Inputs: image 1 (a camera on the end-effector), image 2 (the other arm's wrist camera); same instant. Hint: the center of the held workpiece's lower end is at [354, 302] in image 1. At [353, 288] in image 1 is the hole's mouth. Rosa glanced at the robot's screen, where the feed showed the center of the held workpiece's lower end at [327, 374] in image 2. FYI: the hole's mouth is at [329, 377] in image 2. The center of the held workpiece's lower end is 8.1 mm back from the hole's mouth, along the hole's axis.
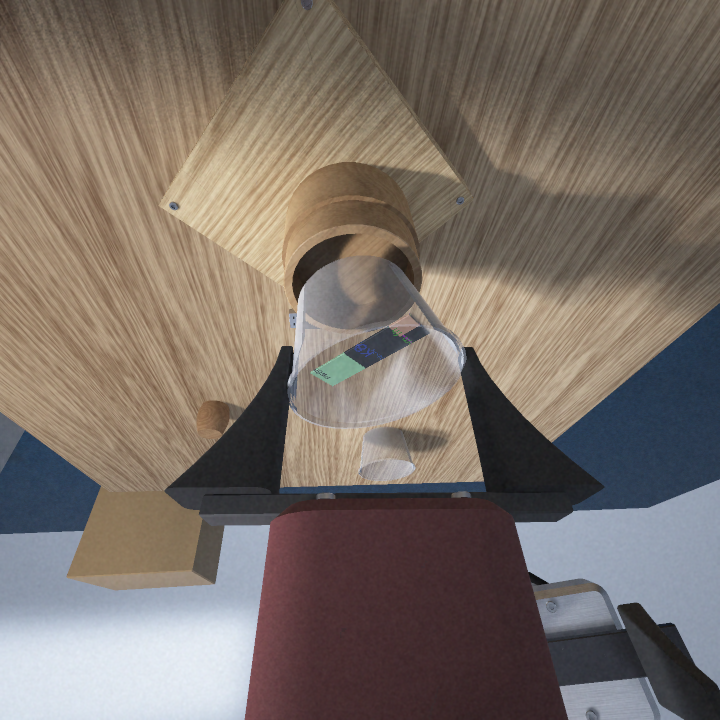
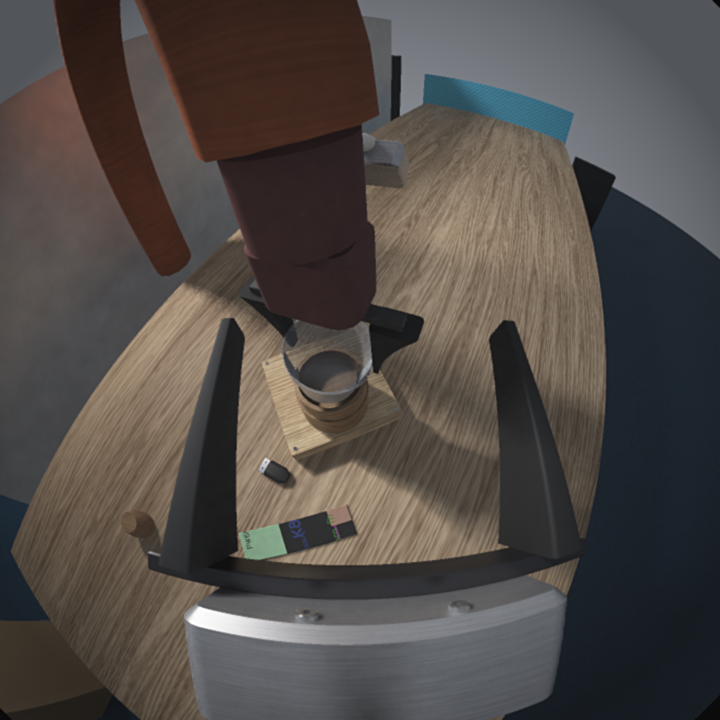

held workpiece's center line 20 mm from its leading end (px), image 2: [328, 364]
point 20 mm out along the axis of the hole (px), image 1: [356, 318]
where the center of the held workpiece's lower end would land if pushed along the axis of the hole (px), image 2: [328, 379]
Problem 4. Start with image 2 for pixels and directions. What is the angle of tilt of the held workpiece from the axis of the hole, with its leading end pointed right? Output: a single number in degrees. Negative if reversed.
-6
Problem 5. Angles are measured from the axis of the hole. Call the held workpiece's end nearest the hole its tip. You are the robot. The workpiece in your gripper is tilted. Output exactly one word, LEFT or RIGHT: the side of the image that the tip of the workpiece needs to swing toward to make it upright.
RIGHT
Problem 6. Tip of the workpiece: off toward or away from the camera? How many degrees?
Away, 6°
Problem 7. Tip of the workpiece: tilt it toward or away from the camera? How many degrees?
Toward, 6°
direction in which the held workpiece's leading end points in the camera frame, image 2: [-0.09, 0.47, 0.88]
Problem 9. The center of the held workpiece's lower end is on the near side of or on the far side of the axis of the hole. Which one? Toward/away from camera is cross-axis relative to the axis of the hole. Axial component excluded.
near side
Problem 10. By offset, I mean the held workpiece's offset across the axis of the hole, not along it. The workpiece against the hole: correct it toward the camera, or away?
away
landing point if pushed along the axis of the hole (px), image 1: [353, 290]
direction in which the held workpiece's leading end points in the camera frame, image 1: [-0.21, -0.79, 0.57]
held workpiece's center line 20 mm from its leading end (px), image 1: [364, 335]
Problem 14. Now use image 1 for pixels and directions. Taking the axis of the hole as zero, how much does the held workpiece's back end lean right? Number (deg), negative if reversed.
8
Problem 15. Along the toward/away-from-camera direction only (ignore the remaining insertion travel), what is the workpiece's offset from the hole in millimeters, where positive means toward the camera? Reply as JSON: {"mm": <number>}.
{"mm": -1.5}
